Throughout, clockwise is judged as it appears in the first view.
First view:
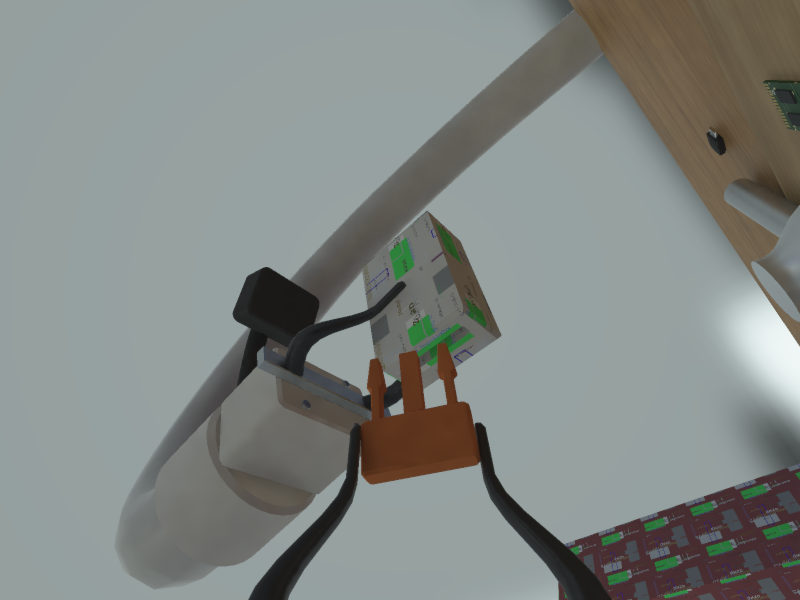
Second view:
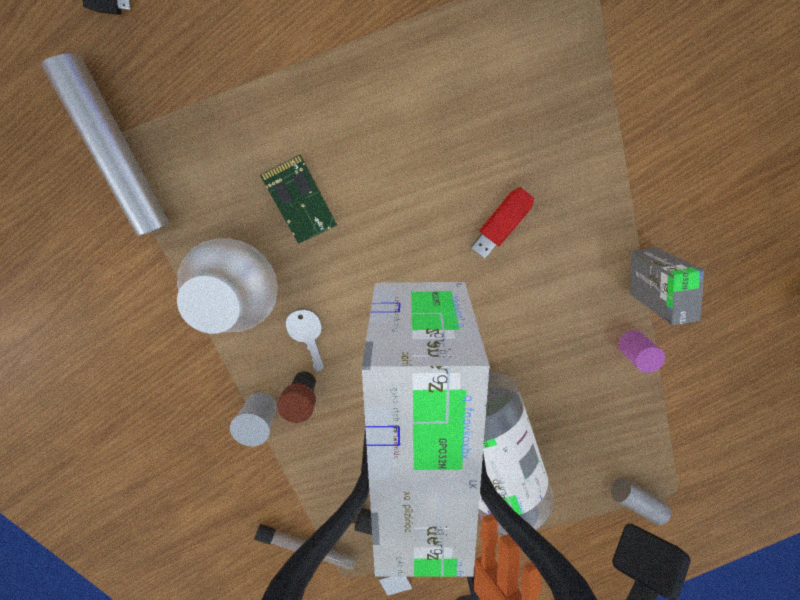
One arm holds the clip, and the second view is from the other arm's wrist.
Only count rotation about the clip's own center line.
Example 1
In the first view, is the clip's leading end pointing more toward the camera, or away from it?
Away
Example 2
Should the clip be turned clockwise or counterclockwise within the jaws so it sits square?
Clockwise
